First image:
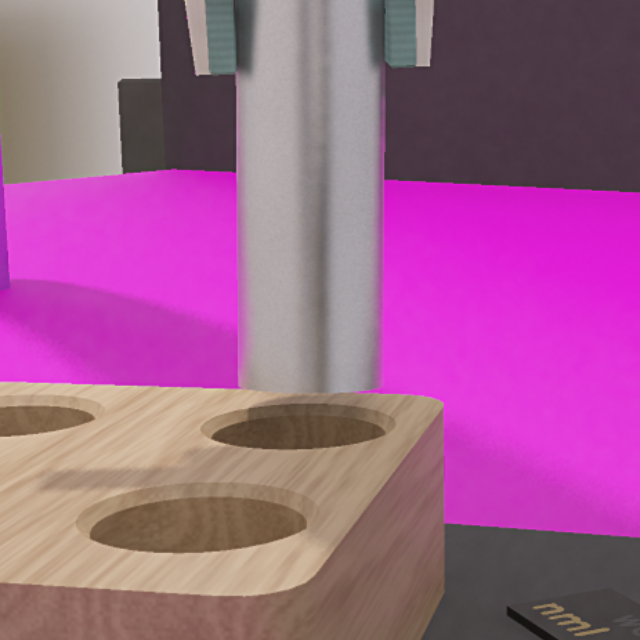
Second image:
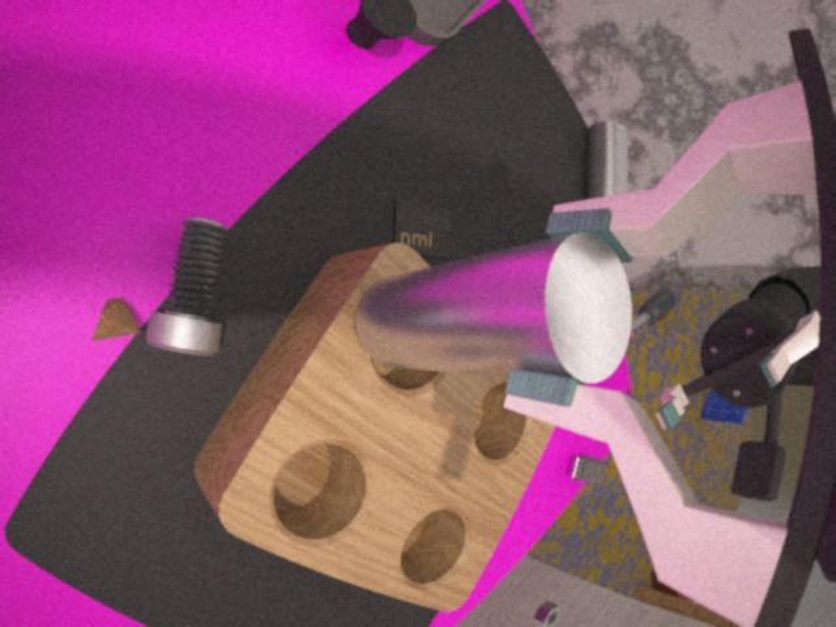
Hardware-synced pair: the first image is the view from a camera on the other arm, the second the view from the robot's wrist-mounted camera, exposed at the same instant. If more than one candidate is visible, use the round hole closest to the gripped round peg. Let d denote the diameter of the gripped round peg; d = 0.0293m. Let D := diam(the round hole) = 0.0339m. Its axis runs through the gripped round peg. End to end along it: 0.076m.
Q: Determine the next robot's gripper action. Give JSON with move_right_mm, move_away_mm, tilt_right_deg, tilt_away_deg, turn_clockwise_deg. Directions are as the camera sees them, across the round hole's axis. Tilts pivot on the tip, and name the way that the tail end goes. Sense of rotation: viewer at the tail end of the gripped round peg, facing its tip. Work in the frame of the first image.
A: {"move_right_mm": -2.7, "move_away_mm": -13.4, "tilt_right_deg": -1, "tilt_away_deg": -6, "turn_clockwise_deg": 0}
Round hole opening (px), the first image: (298, 425)
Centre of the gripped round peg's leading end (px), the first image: (311, 385)
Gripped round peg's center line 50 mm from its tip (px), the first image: (310, 133)
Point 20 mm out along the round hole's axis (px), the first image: (295, 323)
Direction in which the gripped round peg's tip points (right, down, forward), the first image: [0.00, 0.99, 0.13]
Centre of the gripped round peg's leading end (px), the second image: (396, 321)
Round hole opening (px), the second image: (415, 342)
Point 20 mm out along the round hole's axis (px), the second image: (454, 346)
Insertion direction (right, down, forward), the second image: [-0.61, -0.01, 0.79]
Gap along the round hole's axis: 5.0 mm
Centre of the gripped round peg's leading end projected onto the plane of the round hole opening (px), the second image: (388, 321)
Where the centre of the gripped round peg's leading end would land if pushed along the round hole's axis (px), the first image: (311, 409)
